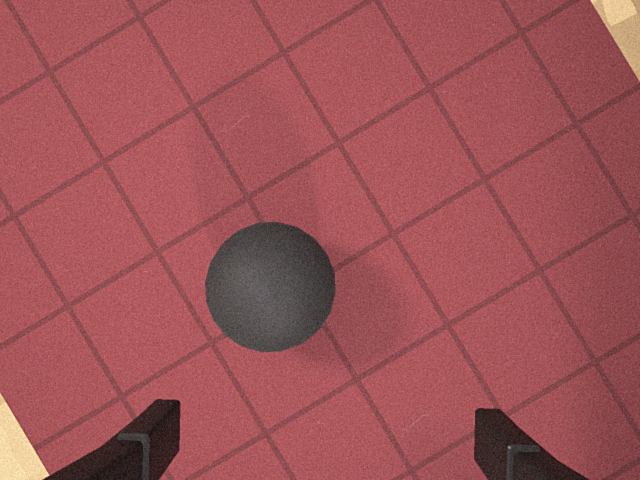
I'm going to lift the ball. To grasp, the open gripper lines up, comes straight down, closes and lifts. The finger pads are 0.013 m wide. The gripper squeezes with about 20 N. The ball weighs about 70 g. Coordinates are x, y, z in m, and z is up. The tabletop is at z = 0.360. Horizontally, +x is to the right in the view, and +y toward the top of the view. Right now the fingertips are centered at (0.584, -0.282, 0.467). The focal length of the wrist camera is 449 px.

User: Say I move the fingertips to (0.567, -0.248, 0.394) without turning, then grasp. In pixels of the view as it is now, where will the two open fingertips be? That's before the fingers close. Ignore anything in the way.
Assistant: (195, 288) and (385, 292)

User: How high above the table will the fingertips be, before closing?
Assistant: 0.034 m

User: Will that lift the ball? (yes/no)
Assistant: yes
